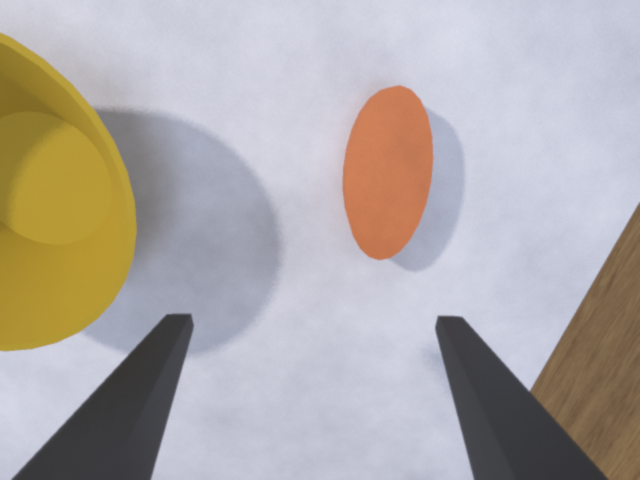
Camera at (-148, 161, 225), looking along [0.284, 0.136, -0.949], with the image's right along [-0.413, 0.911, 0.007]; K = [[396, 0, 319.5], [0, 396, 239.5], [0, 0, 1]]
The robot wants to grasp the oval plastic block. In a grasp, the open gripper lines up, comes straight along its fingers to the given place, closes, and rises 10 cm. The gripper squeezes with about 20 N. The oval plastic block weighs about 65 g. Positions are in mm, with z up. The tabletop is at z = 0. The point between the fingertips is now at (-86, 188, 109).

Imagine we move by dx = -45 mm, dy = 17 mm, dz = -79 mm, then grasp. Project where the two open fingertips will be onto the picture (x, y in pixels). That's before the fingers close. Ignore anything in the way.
(303, 177) and (466, 179)

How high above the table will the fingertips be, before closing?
30 mm

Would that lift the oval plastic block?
No.

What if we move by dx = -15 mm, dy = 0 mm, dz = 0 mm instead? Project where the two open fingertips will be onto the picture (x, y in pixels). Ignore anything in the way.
(207, 282) and (458, 284)

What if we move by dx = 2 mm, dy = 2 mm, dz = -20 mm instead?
(211, 299) and (422, 300)

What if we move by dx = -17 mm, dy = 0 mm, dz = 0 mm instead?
(209, 276) and (462, 278)
